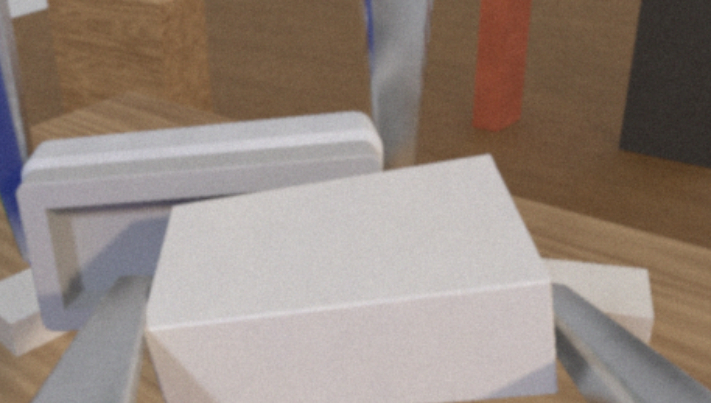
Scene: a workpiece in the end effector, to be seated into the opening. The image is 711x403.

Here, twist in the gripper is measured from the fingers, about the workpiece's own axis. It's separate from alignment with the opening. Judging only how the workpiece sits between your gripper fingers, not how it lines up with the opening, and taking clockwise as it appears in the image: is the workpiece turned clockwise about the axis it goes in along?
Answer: No
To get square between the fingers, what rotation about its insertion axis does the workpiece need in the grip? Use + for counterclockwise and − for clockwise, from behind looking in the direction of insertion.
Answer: -13°
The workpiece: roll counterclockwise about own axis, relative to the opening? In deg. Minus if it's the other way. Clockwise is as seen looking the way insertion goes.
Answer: 7
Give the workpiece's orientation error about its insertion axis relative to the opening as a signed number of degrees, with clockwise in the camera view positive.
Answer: -7°
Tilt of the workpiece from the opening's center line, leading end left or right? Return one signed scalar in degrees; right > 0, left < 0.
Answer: 3
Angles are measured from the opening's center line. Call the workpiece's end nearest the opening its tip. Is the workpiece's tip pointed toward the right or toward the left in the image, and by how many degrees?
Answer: Toward the right, 3°
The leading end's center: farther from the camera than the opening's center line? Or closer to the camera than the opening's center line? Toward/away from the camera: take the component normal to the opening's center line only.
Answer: closer
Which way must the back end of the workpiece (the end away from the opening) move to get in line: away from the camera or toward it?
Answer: Toward it
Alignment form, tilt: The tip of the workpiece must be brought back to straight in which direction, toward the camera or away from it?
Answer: The tip must be brought back 5° away from the camera.
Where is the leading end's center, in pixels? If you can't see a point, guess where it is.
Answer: [331, 226]
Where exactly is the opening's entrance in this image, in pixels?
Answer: [199, 250]
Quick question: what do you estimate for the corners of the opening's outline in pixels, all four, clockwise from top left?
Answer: [45, 208], [352, 184], [356, 292], [64, 309]
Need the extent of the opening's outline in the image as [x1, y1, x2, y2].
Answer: [45, 184, 356, 309]
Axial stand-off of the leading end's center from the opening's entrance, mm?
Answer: 5.2 mm
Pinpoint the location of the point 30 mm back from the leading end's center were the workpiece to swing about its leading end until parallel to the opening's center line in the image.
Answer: [352, 310]
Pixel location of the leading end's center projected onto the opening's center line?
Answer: [198, 262]
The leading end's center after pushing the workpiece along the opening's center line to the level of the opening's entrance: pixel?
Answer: [328, 215]
